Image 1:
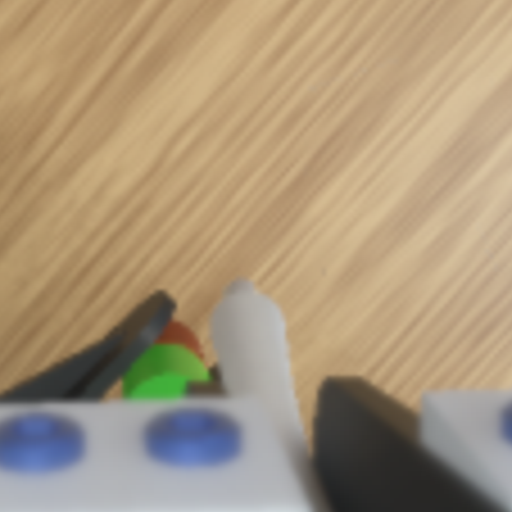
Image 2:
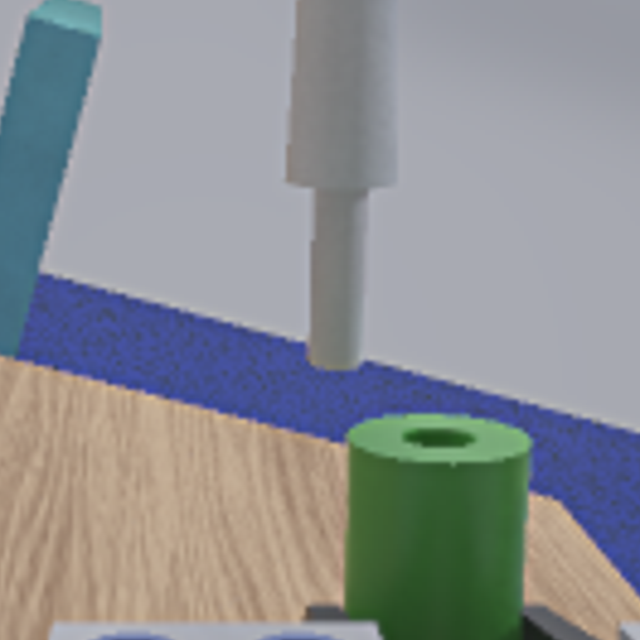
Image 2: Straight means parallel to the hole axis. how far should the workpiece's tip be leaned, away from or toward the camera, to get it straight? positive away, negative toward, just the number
-4°
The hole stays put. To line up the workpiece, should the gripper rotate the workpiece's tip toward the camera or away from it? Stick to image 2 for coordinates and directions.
Rotate the tip 4° toward the camera.
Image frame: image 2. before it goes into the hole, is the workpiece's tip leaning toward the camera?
no
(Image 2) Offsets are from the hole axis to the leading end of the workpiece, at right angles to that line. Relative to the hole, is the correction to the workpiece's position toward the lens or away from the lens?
Toward the lens
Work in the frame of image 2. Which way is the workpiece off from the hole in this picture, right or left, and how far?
Left, 7.5 mm
